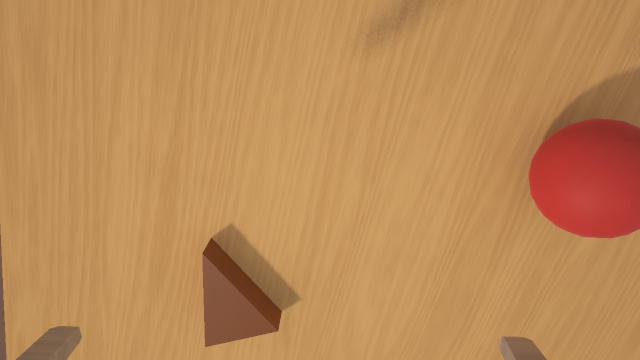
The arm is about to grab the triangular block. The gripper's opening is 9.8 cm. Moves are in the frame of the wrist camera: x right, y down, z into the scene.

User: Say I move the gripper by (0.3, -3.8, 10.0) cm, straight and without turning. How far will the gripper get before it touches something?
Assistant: About 10.1 cm

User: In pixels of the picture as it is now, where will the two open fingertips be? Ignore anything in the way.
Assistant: (209, 175) and (414, 178)

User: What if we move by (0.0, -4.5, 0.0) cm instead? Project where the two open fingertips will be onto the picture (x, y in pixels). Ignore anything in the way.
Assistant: (82, 139) and (502, 143)

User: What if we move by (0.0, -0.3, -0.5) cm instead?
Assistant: (66, 325) and (511, 336)

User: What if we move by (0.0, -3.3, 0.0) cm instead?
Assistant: (80, 190) and (500, 195)

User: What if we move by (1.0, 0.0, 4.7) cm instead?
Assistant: (188, 282) and (470, 287)

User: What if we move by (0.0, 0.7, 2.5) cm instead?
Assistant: (129, 325) and (462, 333)
